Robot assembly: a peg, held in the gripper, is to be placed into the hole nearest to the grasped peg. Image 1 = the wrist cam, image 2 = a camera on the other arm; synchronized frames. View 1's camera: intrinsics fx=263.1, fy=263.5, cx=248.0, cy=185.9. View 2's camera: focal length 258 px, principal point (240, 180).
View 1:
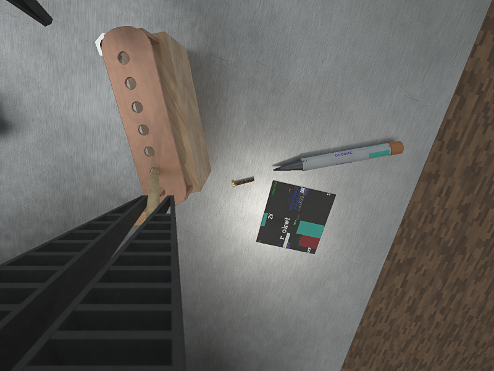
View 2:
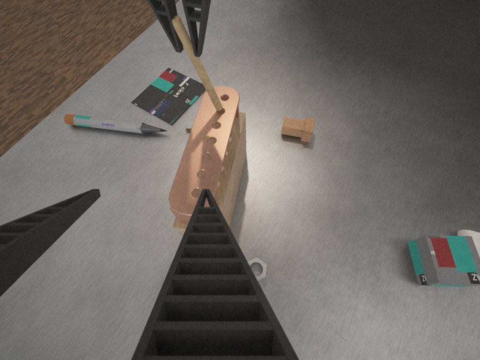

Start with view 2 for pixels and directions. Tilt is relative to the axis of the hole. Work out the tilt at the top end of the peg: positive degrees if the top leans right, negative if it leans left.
-14.8°

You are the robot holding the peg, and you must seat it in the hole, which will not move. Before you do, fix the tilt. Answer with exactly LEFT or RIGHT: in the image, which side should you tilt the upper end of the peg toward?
RIGHT

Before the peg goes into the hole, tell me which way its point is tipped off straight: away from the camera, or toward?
Toward
